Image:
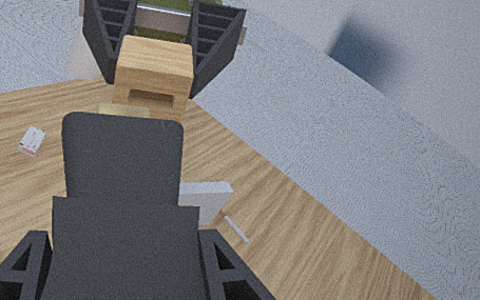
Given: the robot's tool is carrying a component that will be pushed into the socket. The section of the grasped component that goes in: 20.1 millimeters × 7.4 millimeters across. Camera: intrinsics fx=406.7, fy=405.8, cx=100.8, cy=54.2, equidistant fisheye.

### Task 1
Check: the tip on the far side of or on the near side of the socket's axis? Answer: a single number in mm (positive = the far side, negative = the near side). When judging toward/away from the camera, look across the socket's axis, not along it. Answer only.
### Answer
-11.7

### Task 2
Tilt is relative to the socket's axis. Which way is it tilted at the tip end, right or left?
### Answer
left

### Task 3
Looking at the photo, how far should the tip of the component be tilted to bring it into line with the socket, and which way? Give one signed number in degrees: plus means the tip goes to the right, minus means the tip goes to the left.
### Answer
7°

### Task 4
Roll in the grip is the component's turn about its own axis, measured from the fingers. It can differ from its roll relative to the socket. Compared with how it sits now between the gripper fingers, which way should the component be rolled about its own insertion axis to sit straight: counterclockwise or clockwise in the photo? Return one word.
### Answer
counterclockwise

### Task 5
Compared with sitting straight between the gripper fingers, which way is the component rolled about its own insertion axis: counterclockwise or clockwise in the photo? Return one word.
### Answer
clockwise

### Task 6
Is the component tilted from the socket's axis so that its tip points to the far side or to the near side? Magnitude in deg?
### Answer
1° to the near side

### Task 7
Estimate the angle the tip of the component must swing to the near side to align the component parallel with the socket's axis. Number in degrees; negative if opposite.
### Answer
-1

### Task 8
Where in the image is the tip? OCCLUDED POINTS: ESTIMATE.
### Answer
[122, 111]

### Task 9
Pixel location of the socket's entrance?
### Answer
[151, 99]

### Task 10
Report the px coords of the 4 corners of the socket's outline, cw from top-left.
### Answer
[129, 88], [175, 95], [172, 109], [127, 102]

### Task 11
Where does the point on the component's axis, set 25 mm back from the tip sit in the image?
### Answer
[122, 158]

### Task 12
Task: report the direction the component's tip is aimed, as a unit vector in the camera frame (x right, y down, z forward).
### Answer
[0.03, -0.53, 0.85]

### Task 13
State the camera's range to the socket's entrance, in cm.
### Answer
18.6 cm

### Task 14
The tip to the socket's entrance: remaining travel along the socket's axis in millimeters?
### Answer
27.2 mm

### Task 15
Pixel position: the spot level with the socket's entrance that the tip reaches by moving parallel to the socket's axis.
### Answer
[129, 74]

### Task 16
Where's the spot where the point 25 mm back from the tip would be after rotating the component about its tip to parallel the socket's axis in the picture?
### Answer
[113, 156]
